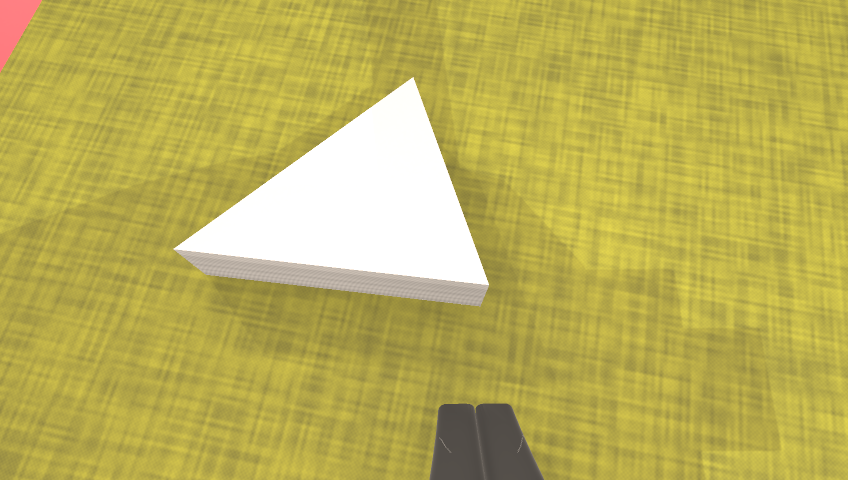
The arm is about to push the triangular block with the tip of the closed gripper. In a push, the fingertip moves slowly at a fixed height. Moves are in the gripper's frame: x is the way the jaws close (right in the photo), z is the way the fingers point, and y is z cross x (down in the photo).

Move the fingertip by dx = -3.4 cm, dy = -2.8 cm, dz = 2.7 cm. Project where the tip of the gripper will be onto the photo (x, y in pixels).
(313, 226)

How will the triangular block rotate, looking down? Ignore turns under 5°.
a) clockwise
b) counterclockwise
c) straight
a
